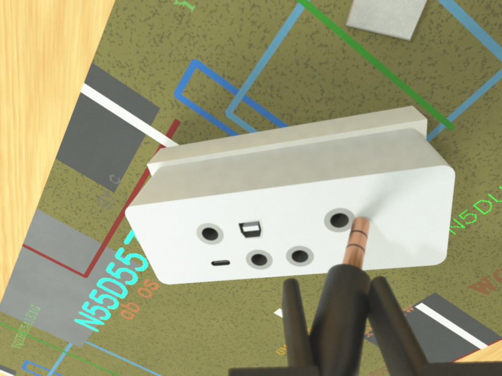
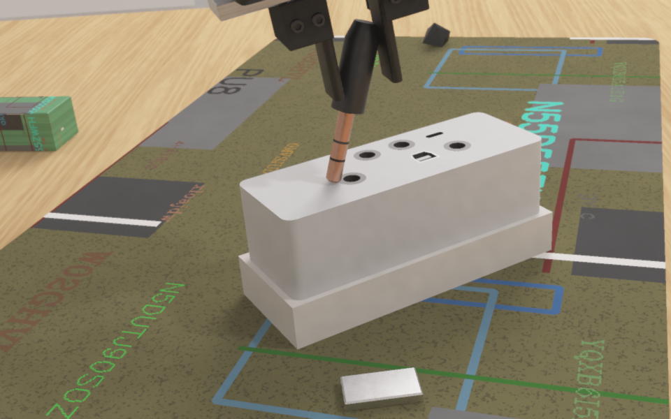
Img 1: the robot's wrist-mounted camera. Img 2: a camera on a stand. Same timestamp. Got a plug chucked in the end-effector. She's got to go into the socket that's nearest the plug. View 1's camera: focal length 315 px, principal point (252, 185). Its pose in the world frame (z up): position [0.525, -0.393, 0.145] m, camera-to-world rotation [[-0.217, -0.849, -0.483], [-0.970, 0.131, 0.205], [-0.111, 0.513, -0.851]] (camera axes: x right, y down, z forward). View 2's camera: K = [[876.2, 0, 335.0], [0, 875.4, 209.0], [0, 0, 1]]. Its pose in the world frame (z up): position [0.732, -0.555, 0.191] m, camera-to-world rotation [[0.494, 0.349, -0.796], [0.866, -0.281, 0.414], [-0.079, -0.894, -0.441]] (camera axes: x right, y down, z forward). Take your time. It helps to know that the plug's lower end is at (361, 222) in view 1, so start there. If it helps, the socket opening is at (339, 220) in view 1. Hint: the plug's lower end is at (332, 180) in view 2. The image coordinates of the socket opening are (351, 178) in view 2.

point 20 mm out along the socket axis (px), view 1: (346, 257)
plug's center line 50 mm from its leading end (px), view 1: (336, 336)
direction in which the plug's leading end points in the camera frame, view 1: [0.40, -0.50, 0.77]
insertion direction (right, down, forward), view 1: [0.11, -0.51, 0.85]
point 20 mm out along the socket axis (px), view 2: (348, 132)
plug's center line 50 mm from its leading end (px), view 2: (357, 59)
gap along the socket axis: 1 mm
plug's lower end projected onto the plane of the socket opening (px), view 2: (333, 182)
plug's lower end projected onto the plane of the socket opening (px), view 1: (361, 221)

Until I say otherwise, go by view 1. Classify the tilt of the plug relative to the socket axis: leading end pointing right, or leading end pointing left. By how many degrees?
right, 17°

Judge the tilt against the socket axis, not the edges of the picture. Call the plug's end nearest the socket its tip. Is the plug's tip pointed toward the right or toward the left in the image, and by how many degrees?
Toward the right, 17°

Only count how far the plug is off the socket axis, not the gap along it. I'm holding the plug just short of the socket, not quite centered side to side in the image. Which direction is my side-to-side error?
Rightward.

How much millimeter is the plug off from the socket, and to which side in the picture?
8 mm to the right
